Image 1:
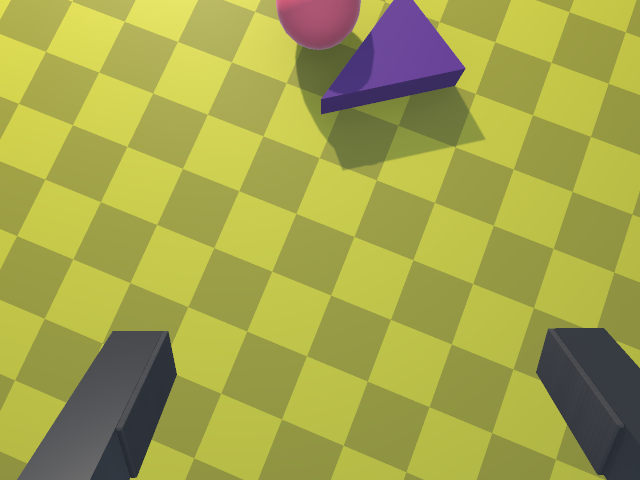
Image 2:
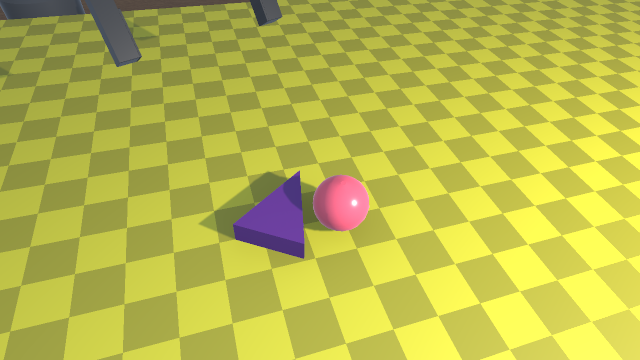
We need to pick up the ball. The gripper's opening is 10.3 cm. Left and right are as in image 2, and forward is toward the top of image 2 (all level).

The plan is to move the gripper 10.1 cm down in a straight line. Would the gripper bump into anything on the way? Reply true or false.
true
